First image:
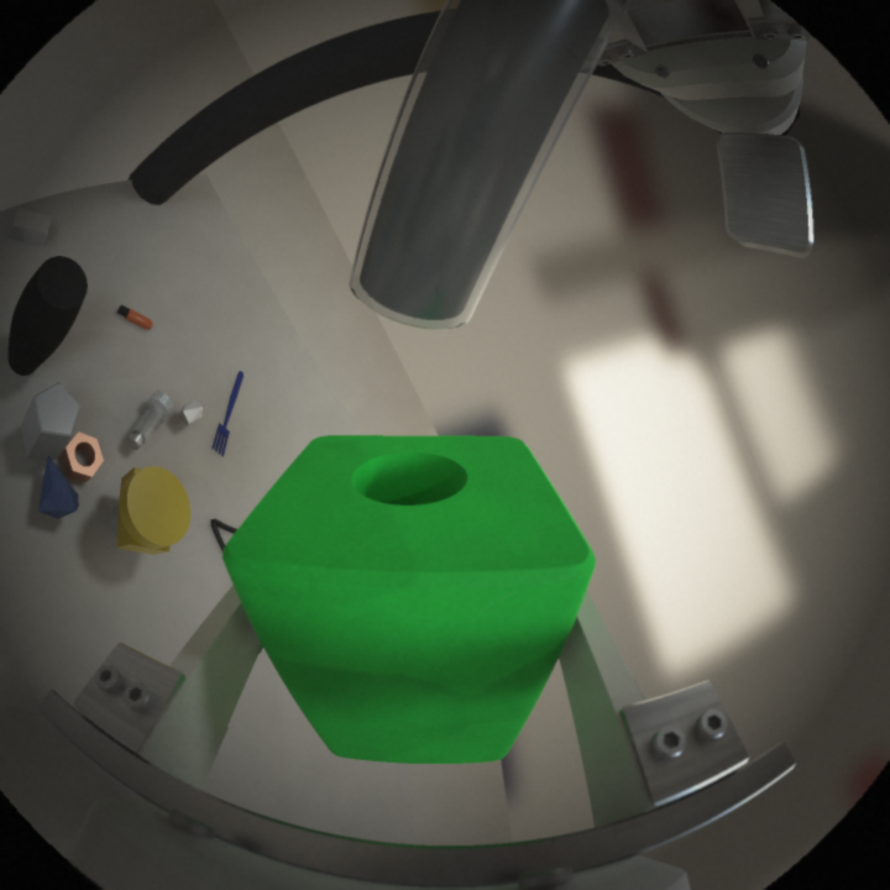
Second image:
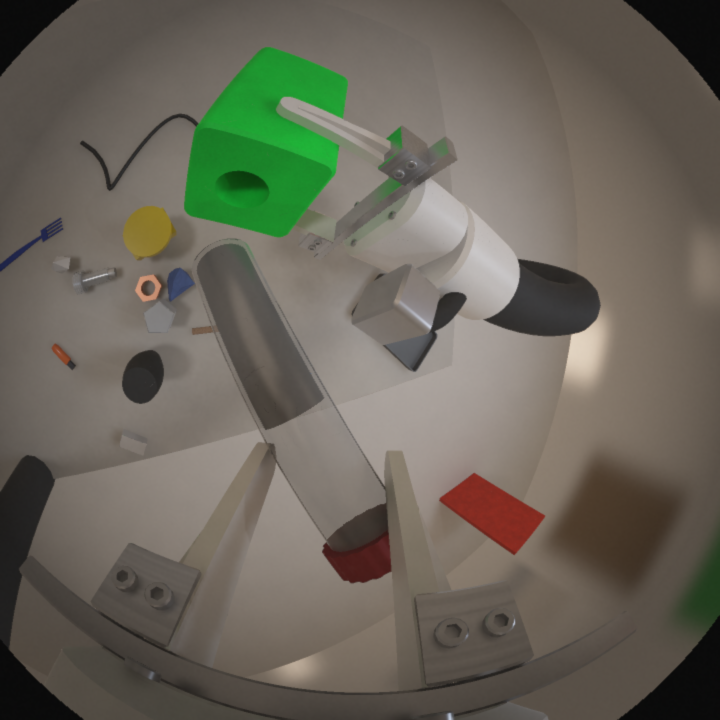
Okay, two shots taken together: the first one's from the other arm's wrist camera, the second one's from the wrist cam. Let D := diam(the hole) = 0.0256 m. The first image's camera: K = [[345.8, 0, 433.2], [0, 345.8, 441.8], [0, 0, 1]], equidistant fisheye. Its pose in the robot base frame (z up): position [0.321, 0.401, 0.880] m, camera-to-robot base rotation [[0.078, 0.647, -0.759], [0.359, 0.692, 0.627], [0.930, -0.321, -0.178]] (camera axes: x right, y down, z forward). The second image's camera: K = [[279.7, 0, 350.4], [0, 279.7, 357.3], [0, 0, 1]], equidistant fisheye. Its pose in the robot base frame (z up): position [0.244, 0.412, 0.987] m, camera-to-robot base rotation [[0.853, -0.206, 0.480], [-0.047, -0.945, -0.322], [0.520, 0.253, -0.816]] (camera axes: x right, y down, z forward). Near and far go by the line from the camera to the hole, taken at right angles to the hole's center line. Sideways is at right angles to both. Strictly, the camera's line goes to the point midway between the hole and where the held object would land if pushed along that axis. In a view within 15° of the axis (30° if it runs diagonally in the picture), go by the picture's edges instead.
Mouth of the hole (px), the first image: (409, 475)
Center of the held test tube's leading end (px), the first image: (410, 297)
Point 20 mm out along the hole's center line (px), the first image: (408, 385)
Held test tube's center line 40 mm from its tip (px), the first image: (489, 98)
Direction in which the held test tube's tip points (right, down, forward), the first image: [-0.33, 0.62, 0.72]
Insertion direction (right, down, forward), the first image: [-0.01, 0.93, 0.36]
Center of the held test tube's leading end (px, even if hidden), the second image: (221, 260)
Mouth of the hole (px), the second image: (241, 190)
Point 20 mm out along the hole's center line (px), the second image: (230, 225)
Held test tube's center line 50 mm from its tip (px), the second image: (273, 373)
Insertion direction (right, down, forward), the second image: [0.05, -0.98, 0.18]
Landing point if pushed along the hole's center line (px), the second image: (242, 189)
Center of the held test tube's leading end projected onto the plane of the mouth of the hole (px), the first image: (412, 475)
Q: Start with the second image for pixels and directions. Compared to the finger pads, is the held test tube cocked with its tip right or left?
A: Left
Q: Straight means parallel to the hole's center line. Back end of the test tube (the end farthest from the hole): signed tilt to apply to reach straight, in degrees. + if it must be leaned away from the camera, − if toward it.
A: 20°
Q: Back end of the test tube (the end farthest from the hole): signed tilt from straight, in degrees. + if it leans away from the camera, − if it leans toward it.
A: -20°
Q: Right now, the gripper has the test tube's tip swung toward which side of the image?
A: Left
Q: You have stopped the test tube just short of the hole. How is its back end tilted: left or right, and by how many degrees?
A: Right, 27°
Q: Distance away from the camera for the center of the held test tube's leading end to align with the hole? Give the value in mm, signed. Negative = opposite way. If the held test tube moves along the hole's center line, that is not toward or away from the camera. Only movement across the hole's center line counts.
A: +0.6
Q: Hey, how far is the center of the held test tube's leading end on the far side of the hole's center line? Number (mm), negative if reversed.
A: -0.6
